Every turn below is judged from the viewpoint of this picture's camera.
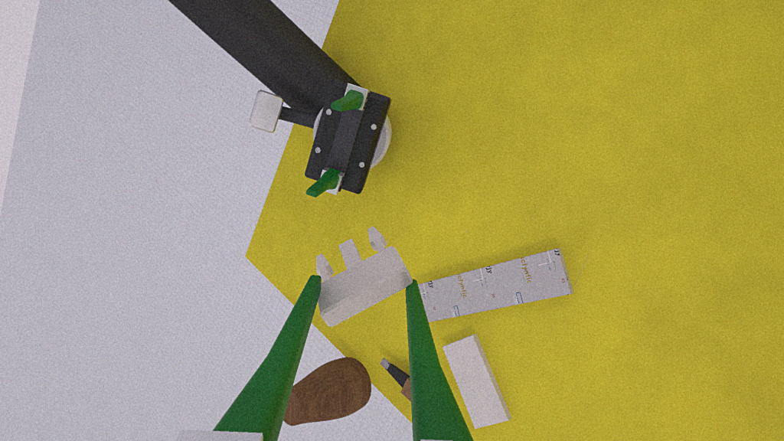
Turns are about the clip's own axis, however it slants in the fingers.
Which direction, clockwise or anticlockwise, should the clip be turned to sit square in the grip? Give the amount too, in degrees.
clockwise, 27°

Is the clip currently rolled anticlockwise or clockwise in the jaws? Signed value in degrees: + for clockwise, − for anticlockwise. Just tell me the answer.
-27
